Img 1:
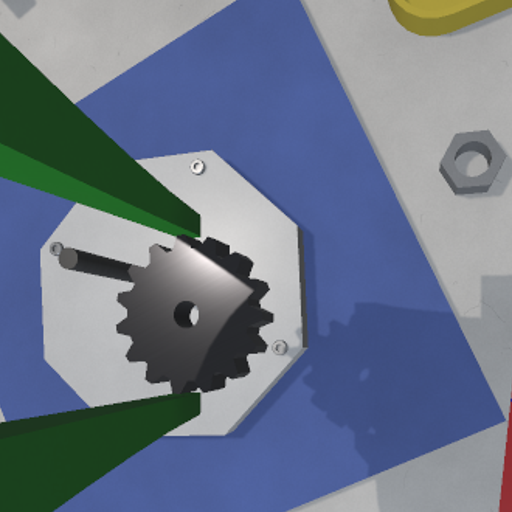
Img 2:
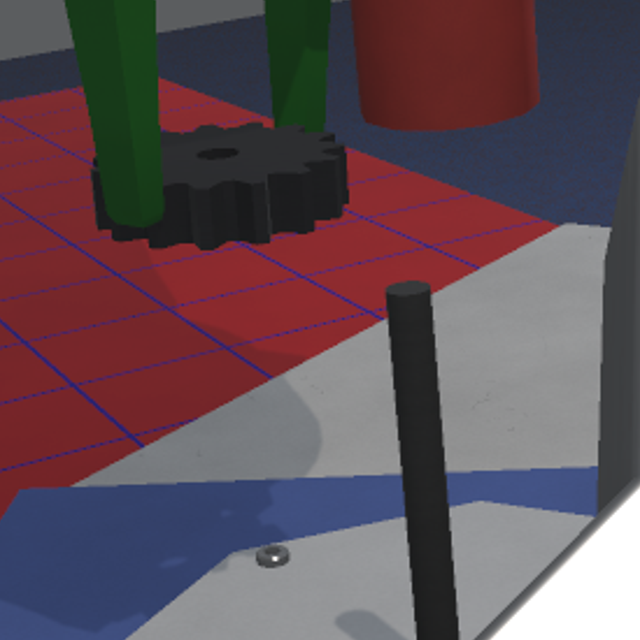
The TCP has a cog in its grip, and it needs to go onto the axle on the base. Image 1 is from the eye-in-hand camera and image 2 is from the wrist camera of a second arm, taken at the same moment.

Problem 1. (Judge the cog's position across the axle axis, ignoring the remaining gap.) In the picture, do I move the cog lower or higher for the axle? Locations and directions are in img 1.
Move it higher in the picture.

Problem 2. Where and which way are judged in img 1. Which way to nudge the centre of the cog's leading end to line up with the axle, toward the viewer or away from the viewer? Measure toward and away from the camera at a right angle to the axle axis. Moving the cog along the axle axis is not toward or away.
Away

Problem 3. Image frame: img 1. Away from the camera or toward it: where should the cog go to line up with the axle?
Away from it

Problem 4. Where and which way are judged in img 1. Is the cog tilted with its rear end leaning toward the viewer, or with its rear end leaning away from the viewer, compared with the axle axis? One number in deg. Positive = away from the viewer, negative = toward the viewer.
2.0
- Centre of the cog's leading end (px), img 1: (202,316)
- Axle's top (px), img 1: (68,258)
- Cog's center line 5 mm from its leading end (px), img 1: (193,315)
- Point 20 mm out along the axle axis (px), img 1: (15,245)
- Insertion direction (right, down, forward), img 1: [0.22, 0.00, 0.98]
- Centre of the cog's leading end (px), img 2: (222,211)
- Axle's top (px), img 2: (407,288)
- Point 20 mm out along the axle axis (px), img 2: (395,141)
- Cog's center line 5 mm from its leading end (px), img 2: (219,179)
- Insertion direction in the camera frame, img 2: [0.10, 0.95, 0.30]
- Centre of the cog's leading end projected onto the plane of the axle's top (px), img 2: (225,232)
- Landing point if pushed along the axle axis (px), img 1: (206,316)

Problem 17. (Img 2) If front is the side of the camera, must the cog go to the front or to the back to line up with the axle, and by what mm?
To the front, 36.7 mm.
